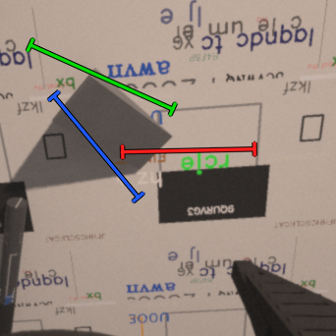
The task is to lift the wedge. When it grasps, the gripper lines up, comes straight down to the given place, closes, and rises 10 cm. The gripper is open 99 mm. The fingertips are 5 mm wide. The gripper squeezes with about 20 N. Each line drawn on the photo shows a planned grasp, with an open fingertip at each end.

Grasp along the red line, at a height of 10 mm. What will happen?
A finger hits the wedge on the way in.
